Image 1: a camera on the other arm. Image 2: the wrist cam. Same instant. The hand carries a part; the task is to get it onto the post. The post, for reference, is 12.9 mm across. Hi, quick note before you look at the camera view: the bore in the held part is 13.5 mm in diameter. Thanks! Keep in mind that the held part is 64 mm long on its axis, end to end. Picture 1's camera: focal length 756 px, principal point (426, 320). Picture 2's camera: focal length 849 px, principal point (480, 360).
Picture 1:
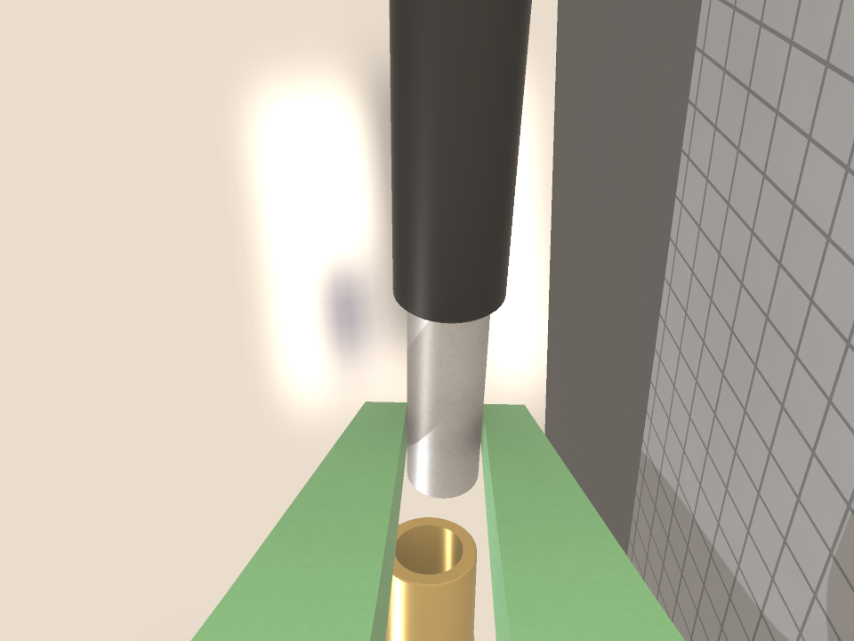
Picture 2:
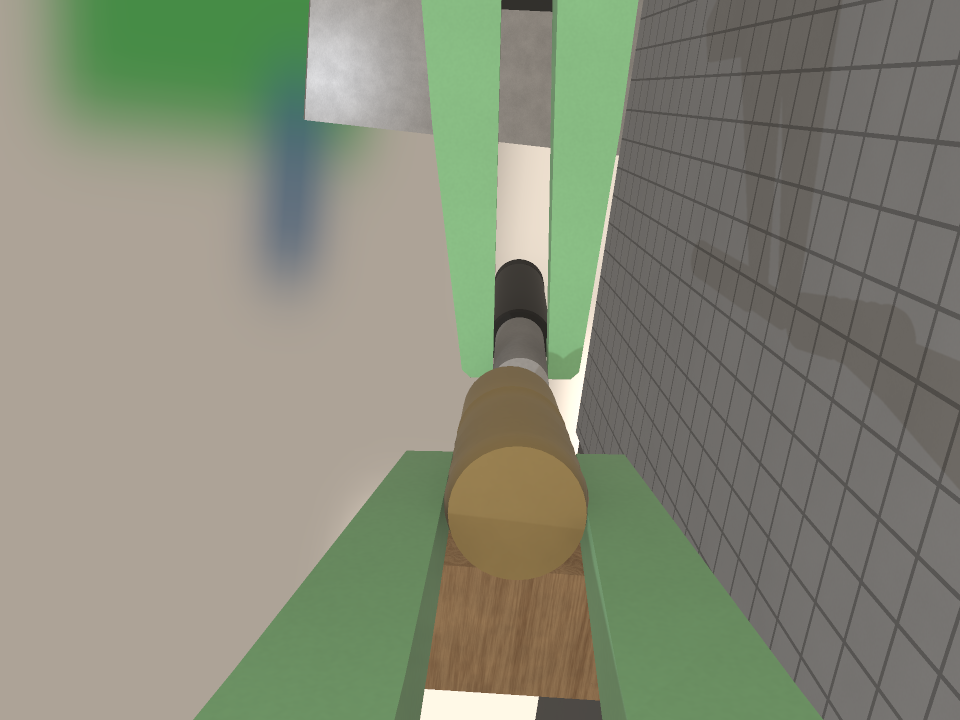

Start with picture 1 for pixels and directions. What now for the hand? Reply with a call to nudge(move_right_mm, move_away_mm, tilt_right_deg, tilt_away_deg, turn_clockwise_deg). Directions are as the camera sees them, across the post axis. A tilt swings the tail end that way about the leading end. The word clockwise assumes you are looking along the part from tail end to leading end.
nudge(2.2, 1.0, -1, 8, 0)
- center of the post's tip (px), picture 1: (442, 471)
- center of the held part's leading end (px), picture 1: (428, 548)
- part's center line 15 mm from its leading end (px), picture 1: (428, 604)
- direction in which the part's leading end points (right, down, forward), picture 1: [0.00, -0.89, -0.45]
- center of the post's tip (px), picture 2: (520, 385)
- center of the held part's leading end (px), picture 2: (509, 412)
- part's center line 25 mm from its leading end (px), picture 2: (512, 441)
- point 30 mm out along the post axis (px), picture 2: (520, 434)
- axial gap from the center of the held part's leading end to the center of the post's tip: 20.6 mm
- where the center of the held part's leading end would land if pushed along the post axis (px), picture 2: (510, 380)
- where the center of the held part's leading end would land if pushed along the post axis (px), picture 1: (430, 475)
